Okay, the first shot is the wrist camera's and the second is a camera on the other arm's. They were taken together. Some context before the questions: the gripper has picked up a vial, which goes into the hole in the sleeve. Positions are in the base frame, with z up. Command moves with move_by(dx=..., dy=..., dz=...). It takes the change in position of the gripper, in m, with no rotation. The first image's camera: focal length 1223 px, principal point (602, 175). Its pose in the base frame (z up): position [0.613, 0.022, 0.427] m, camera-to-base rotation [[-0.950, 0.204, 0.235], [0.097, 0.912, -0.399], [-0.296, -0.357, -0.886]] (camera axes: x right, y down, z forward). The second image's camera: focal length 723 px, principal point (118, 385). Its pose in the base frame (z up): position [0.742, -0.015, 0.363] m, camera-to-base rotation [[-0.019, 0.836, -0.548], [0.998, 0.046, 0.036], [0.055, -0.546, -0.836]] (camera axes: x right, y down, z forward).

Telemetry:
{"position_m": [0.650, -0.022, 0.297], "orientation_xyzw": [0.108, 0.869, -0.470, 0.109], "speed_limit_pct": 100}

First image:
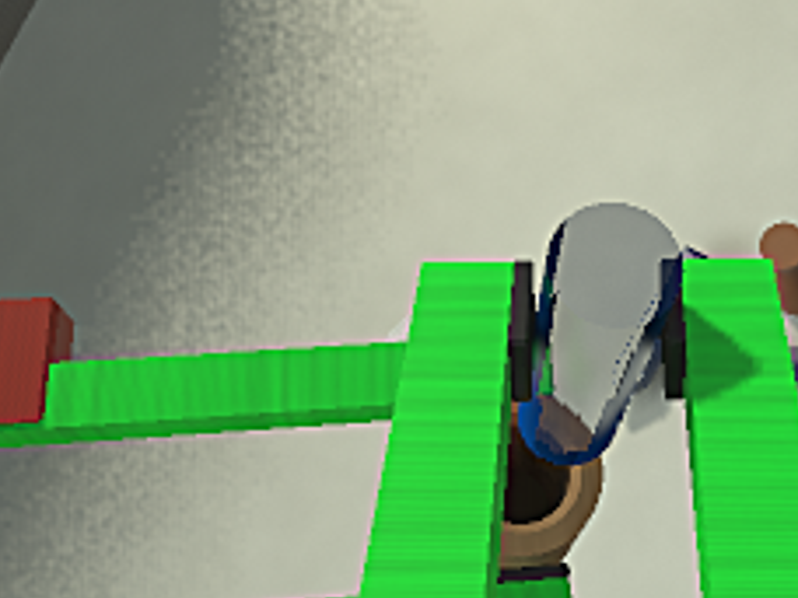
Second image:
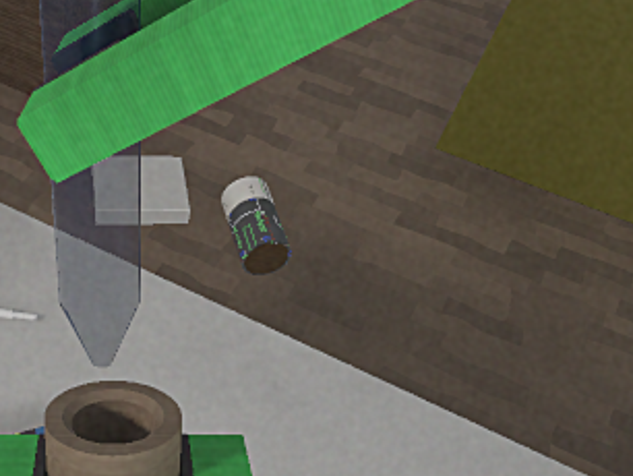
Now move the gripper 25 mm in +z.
move_by(dx=0.000, dy=0.000, dz=0.025)

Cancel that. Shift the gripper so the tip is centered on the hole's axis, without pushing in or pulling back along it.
move_by(dx=0.004, dy=0.002, dz=0.002)
